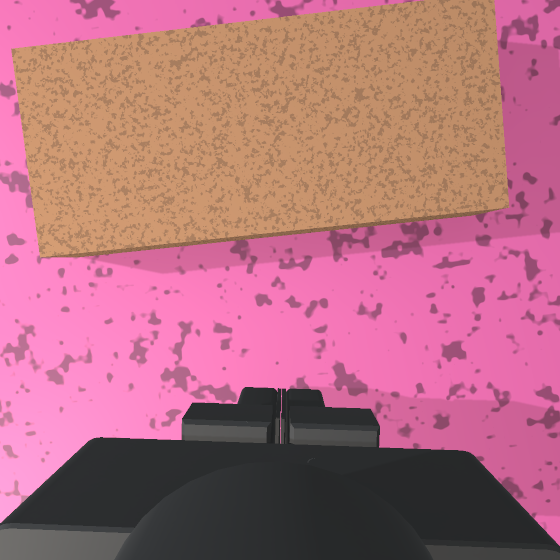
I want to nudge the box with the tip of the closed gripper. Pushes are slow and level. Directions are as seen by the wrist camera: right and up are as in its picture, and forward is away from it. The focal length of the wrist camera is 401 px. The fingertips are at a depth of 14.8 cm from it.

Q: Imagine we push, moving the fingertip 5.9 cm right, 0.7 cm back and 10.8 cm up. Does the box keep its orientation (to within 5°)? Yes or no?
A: No
